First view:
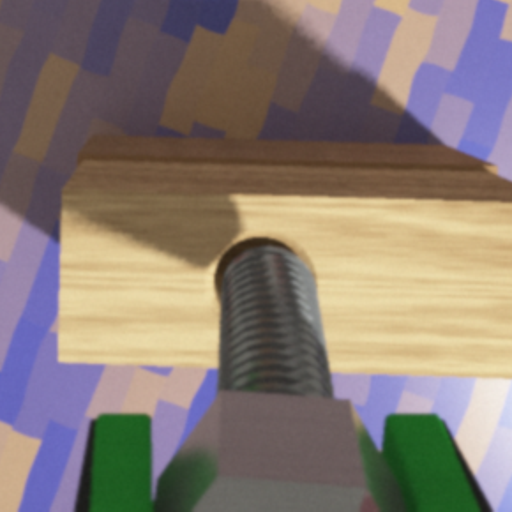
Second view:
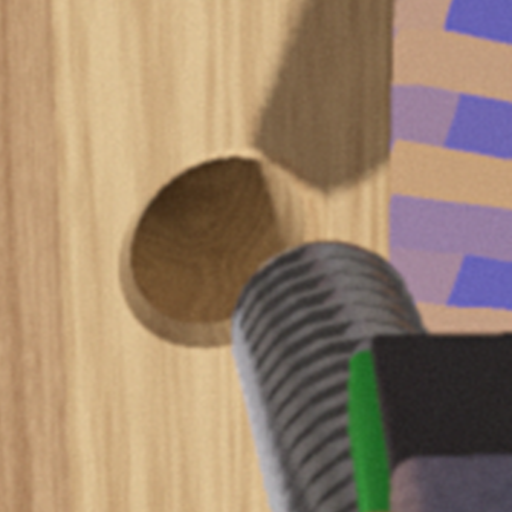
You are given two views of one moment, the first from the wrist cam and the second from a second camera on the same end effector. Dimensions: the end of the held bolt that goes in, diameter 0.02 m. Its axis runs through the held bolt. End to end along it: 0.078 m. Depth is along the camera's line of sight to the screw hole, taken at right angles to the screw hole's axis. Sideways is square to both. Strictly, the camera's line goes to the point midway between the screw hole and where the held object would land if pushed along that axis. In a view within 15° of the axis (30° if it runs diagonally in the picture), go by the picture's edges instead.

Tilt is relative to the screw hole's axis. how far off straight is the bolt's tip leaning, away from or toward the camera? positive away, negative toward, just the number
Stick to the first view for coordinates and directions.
-11°

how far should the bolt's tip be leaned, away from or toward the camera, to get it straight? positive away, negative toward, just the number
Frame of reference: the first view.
+11°

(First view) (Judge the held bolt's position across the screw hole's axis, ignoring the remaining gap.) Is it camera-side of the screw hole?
Yes.

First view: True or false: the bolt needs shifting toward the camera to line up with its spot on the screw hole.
False

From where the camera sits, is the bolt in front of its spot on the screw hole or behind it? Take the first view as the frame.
in front

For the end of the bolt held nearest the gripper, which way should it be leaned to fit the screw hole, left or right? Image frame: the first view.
right
